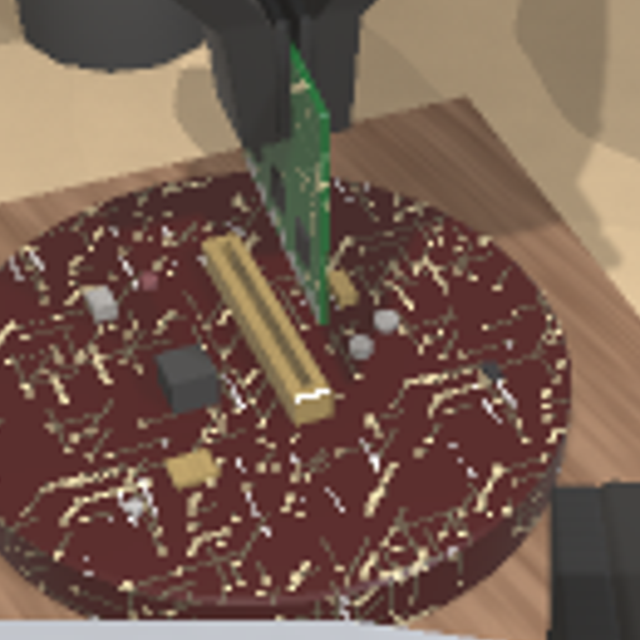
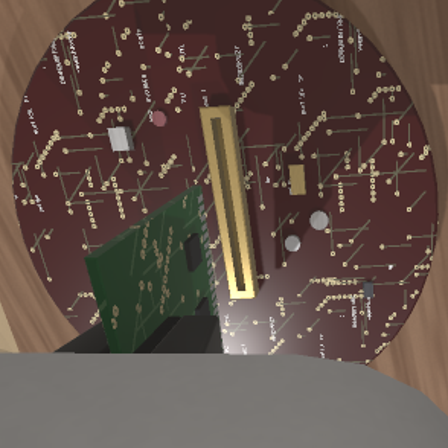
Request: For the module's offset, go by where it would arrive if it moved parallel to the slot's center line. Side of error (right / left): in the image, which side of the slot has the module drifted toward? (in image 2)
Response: Right
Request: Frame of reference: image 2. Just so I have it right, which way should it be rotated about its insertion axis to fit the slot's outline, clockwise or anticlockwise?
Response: Anticlockwise
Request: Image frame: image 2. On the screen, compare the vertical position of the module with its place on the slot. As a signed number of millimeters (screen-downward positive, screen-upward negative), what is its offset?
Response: +13.7 mm
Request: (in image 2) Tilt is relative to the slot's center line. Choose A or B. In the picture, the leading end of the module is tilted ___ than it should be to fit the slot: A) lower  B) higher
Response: B
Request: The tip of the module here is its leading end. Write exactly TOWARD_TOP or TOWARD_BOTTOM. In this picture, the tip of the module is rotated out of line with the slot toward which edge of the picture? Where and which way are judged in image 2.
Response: TOWARD_TOP
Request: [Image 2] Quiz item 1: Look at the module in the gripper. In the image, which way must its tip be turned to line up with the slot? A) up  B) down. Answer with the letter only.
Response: B
